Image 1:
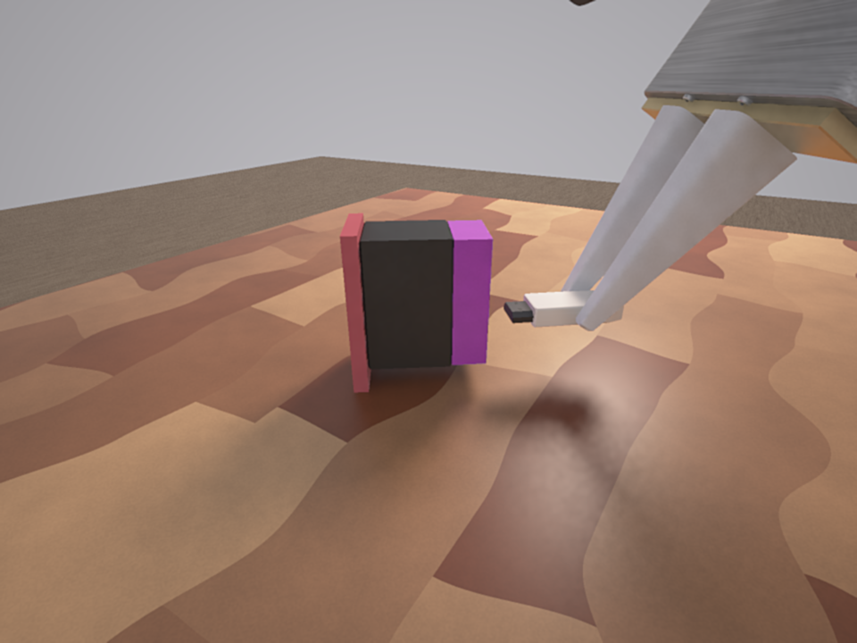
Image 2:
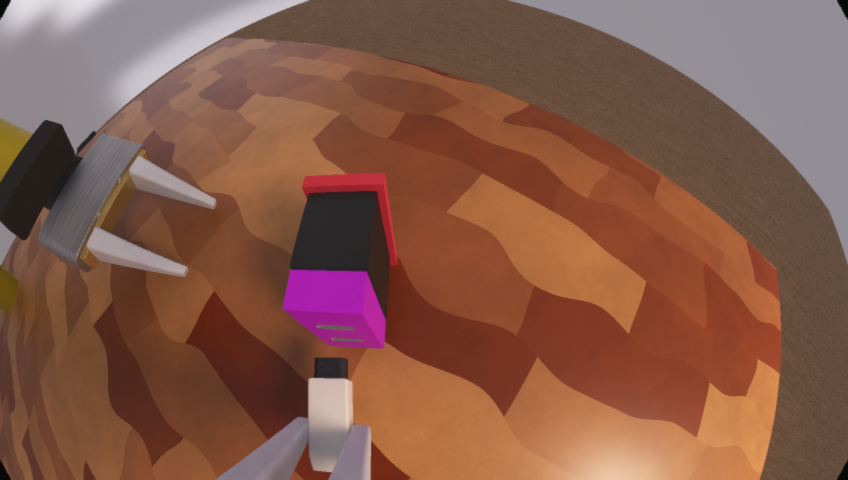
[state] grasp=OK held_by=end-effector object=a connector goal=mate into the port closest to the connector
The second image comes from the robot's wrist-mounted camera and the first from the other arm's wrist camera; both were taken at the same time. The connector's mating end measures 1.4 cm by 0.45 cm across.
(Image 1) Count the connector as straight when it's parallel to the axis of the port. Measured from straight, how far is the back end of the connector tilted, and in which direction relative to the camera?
4°, away from the camera
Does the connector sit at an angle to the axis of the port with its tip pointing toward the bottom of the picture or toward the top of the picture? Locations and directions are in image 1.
down
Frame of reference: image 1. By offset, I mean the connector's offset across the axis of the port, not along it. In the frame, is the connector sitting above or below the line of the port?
Above
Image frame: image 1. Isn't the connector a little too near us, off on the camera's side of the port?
Yes
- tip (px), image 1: (507, 311)
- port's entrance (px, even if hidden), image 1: (483, 315)
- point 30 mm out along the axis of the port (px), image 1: (551, 313)
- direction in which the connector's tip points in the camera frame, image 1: [-0.99, 0.06, -0.11]
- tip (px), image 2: (330, 358)
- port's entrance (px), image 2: (346, 339)
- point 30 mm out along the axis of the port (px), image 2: (342, 408)
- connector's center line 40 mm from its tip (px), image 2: (332, 452)
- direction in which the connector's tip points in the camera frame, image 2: [-0.07, -0.84, 0.53]
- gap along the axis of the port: 9 mm
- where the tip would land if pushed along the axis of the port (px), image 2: (332, 336)
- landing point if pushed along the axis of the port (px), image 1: (485, 312)
